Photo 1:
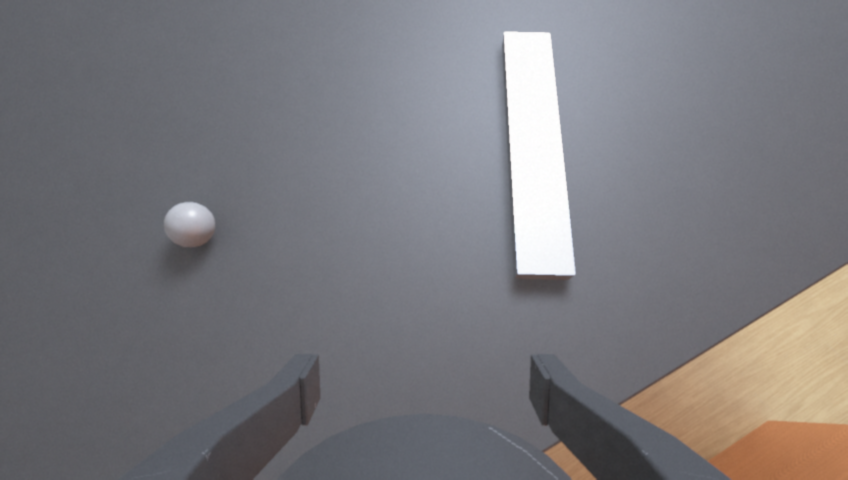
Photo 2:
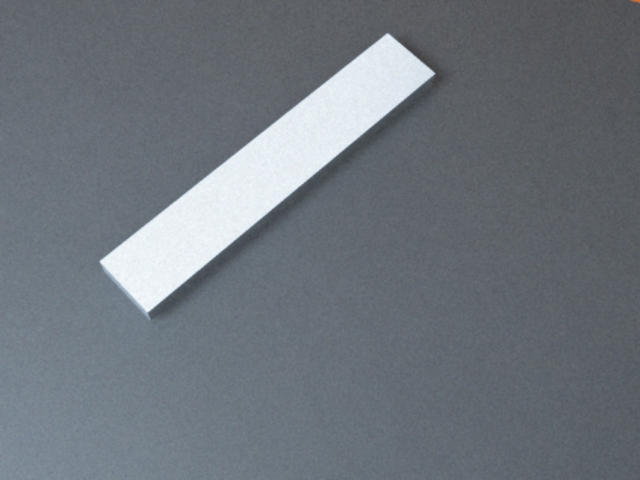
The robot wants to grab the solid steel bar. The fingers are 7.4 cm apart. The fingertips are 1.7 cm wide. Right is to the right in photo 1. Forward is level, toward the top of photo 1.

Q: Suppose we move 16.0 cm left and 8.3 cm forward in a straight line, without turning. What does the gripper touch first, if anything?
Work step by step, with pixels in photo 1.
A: Path of the gripper's tip: [424, 376] to [46, 172]
Height above the table: 13.2 cm to 13.2 cm
Nothing is in the way.
Answer: Nothing
